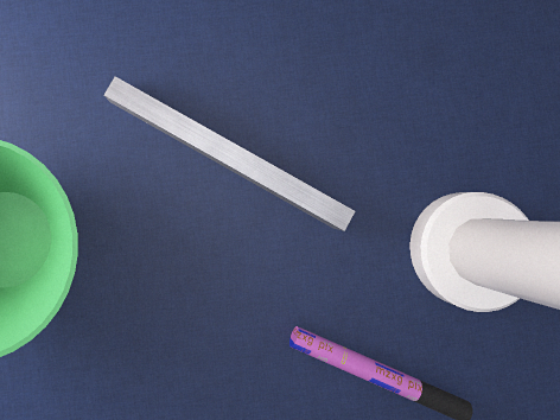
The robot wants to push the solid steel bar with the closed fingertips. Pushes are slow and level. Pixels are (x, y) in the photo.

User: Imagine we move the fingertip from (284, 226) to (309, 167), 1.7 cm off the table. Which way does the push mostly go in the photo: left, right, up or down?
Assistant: up

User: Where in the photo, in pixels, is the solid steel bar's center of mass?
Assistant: (227, 154)

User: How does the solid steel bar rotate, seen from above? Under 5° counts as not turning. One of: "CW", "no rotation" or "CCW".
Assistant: CCW
